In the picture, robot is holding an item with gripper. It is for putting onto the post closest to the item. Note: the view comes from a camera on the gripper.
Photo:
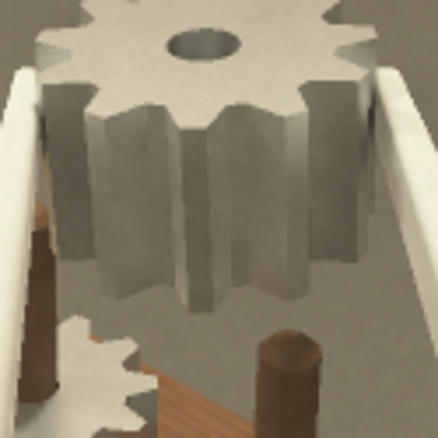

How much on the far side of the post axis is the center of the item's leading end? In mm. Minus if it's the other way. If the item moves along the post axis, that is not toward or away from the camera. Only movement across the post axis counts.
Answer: -4.4
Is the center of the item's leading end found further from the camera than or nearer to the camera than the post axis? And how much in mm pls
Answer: nearer, 4.4 mm
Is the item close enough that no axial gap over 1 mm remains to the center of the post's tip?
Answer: no
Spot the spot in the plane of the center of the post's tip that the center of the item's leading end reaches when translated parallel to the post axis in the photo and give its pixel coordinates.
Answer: [206, 361]
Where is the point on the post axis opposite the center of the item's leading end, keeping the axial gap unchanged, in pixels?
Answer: [298, 201]
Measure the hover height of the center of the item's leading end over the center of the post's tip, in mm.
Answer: 18.5 mm
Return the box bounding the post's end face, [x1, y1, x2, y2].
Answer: [269, 329, 311, 354]
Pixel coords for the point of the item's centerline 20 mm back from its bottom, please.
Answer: [203, 47]
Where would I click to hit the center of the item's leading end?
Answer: [210, 218]
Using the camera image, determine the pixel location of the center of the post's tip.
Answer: [290, 342]
